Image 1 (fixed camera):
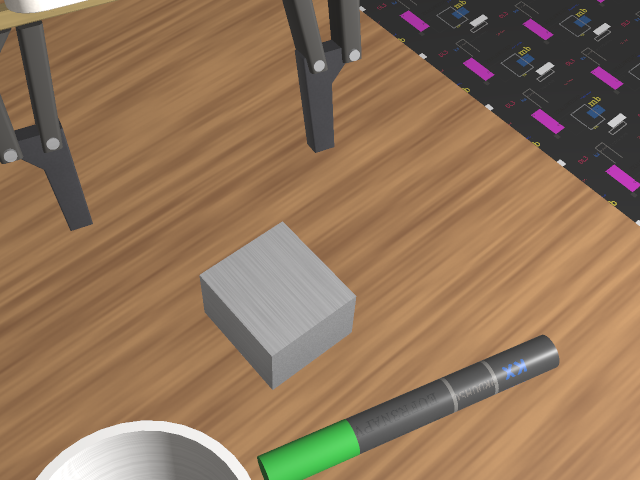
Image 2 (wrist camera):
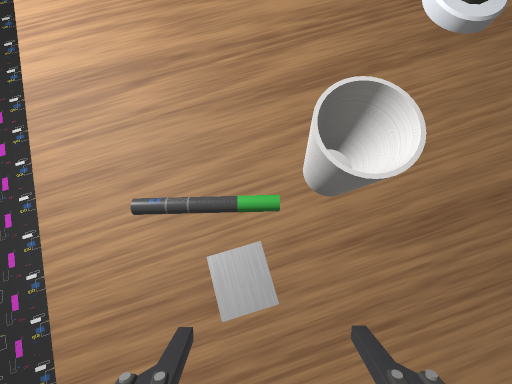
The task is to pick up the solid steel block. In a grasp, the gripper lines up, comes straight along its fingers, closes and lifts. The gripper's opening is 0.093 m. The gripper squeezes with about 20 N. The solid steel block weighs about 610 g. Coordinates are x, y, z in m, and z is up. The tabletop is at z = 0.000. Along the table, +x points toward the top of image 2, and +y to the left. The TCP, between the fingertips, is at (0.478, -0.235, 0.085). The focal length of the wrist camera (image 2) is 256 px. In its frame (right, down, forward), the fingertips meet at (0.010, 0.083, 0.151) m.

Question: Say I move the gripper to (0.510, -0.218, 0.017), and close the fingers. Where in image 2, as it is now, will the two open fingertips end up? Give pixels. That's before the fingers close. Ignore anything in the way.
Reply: (194, 271) and (300, 271)

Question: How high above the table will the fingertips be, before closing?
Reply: 0.017 m

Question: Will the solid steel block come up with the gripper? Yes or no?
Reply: Yes

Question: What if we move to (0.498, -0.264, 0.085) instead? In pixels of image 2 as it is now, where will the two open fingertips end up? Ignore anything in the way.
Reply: (243, 298) and (396, 297)

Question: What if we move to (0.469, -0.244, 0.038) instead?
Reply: (218, 328) and (340, 327)

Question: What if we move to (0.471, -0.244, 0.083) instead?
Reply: (208, 346) and (365, 344)
